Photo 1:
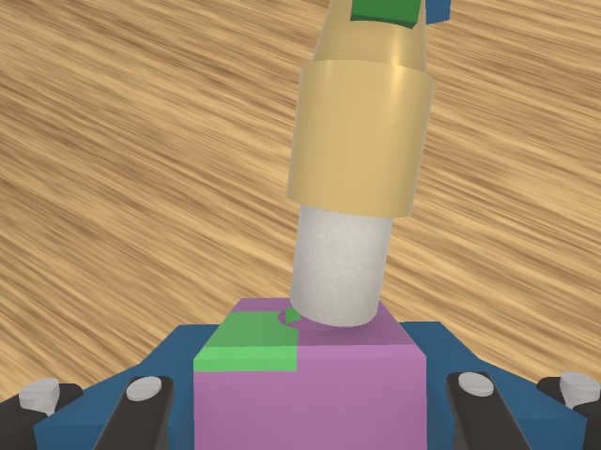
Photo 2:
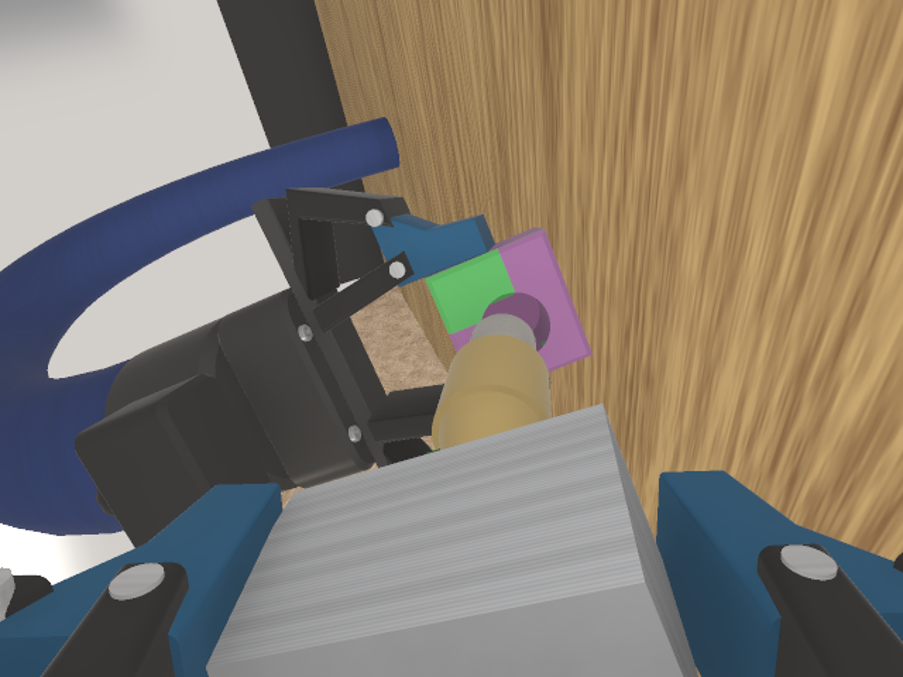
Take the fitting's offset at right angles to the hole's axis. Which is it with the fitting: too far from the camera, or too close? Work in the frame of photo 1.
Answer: Too close to the camera, 4.6 mm.
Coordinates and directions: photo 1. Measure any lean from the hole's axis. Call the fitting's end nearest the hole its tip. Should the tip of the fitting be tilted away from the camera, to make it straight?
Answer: No
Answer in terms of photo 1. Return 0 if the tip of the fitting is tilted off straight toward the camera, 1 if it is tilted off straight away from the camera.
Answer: 1
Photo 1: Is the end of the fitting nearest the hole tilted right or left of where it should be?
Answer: left
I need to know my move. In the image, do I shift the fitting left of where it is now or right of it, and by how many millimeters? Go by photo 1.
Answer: Left of it, 2.2 mm
